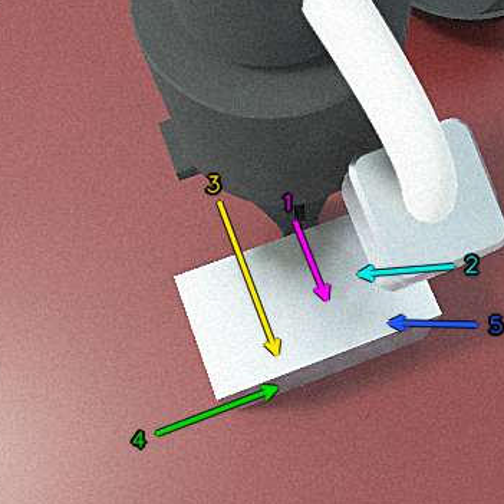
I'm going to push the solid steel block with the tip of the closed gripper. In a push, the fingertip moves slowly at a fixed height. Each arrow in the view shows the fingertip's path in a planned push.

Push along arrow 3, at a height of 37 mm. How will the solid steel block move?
It slides, and turns counterclockwise by about 40° (seen from above).
